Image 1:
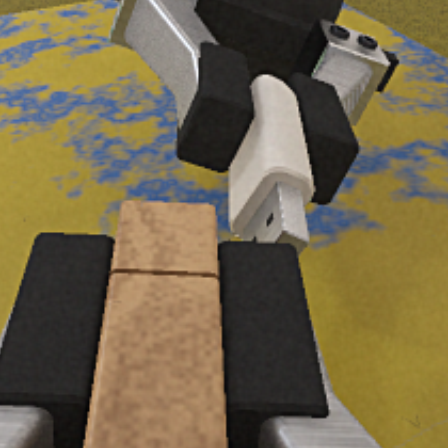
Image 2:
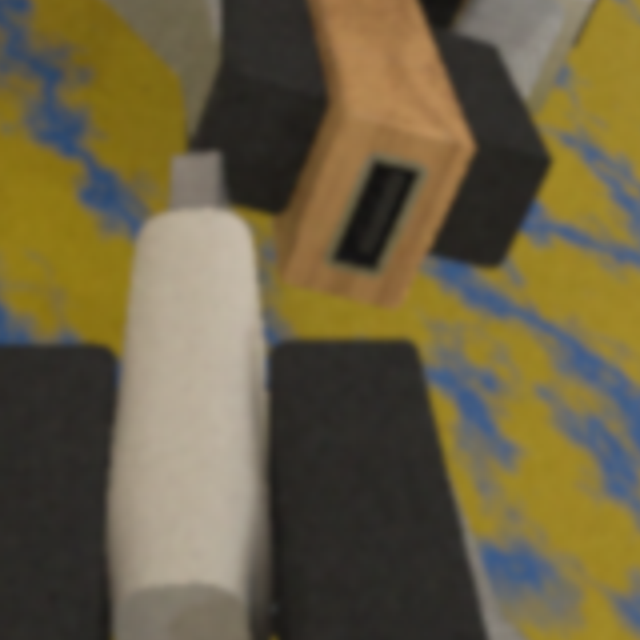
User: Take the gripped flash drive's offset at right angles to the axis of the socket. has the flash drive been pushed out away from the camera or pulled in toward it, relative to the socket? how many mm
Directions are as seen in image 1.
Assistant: pushed out away from the camera, 4 mm

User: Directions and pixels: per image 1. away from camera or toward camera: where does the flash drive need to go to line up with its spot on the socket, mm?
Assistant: toward camera, 4 mm

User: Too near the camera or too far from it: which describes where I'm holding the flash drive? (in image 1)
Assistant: Too far from it.

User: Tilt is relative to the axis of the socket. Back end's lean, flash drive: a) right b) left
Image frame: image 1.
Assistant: a

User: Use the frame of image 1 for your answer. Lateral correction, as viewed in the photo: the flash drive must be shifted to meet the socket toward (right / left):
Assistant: Left
